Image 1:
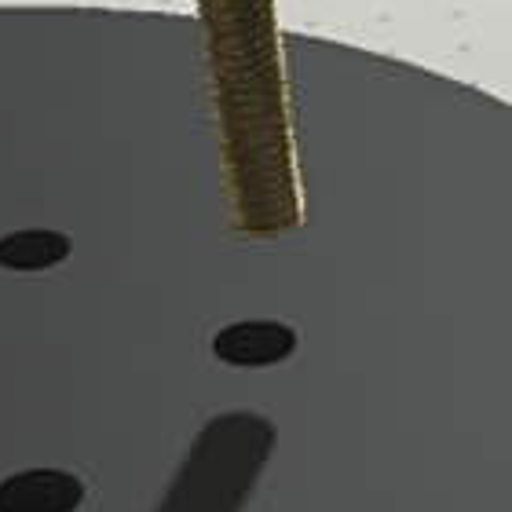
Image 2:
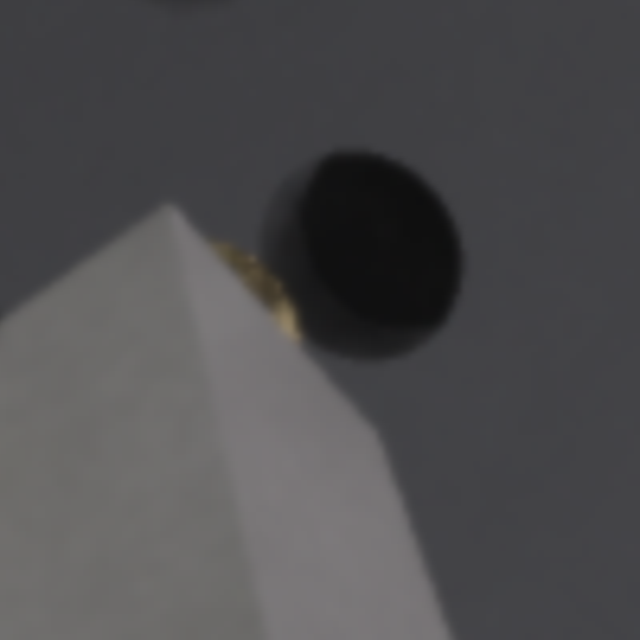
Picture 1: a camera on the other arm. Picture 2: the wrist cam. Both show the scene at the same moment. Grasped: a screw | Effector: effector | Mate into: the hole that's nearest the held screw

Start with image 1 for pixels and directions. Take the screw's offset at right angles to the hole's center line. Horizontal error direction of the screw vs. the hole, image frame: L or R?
R
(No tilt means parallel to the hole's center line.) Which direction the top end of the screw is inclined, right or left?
It is inclined to the left.
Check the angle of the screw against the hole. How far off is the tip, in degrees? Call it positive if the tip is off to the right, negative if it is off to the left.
+3.7°
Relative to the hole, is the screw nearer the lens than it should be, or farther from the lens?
Nearer
